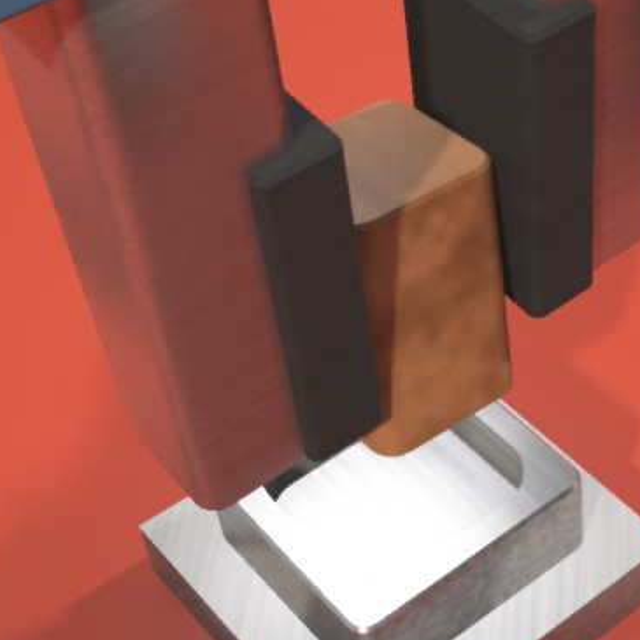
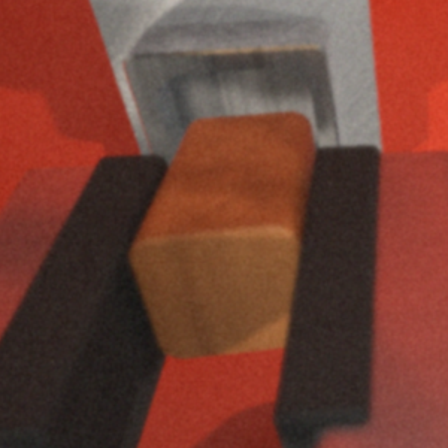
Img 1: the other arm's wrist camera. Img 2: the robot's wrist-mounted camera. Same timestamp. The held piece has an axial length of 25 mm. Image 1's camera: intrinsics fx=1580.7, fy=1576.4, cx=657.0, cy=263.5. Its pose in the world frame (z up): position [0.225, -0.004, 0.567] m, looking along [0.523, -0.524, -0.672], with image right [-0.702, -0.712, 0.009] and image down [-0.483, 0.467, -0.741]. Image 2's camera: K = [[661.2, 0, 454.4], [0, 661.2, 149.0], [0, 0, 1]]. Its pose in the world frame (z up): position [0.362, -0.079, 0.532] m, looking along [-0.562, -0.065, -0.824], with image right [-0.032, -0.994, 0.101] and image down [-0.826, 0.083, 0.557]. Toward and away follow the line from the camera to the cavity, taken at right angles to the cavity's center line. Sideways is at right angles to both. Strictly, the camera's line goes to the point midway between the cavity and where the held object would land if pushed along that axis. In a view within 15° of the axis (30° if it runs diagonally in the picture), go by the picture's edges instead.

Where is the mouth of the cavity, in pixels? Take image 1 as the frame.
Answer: (393, 471)
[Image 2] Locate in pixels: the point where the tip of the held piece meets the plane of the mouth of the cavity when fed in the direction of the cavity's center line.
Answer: (266, 130)
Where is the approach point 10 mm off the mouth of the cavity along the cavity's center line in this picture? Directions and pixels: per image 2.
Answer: (230, 178)
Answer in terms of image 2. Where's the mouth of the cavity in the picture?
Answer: (243, 136)
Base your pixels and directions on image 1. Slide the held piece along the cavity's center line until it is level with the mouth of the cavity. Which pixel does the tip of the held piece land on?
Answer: (417, 448)
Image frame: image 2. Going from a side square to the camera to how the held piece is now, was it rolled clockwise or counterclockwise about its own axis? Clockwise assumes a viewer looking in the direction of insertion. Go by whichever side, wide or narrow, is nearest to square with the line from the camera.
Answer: counterclockwise
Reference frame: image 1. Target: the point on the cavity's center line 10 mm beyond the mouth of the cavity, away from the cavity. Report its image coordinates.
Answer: (381, 400)
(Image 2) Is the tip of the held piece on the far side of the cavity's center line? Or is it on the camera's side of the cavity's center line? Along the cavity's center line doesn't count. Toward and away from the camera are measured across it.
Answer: camera's side
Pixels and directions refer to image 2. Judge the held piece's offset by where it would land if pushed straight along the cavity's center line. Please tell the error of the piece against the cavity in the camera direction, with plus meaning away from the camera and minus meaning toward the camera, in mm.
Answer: -2 mm
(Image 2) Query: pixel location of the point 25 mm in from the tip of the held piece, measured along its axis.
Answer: (226, 296)
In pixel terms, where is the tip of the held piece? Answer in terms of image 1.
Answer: (408, 386)
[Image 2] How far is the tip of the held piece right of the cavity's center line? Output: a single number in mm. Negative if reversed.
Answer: 3
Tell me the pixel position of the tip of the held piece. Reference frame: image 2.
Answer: (257, 166)
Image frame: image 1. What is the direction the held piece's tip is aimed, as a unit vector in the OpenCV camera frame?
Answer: [0.02, 0.80, 0.60]
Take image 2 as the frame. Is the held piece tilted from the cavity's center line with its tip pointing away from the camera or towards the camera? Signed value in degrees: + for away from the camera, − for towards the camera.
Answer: 5
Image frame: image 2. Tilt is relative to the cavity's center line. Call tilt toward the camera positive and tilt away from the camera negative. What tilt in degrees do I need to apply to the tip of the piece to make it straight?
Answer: +5°
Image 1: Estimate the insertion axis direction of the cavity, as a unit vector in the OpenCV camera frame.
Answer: [-0.01, 0.74, 0.67]
